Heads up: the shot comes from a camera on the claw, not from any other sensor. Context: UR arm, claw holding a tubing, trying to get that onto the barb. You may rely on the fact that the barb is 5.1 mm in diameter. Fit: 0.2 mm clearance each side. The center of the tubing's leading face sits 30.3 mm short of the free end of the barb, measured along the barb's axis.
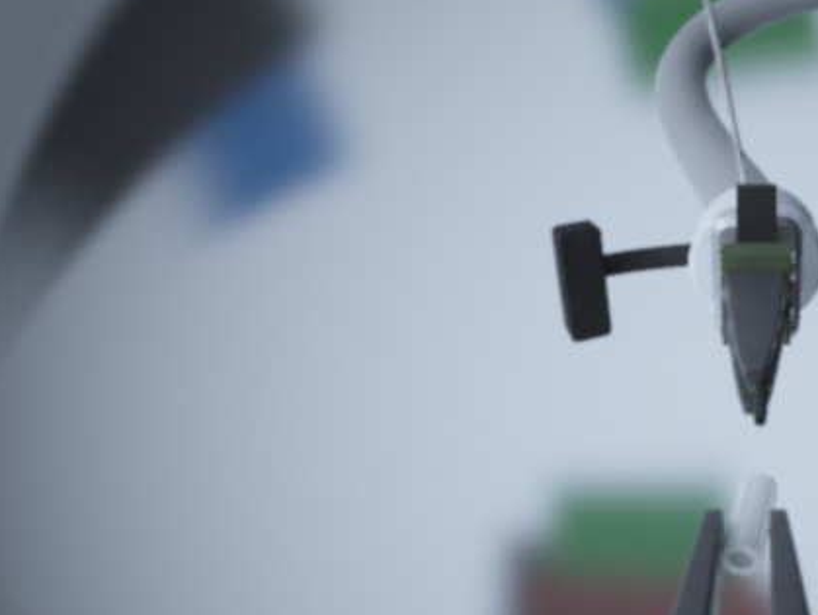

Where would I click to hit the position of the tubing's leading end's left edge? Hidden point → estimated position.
[741, 485]

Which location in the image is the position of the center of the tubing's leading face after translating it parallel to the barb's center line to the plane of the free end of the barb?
[760, 424]

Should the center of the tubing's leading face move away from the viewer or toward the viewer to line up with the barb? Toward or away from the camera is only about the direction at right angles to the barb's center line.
Toward

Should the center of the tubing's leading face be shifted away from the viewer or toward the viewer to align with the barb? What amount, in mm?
Toward, 1.3 mm

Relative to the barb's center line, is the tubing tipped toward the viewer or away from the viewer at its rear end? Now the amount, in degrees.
Toward, 1.7°

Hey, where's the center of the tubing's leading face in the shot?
[760, 487]

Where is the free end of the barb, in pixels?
[760, 421]

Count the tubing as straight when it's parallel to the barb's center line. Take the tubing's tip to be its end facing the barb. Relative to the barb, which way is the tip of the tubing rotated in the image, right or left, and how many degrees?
Right, 9.2 degrees

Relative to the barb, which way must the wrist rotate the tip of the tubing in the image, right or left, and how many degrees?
Left, 9.2 degrees

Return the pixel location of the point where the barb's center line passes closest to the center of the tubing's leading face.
[760, 483]
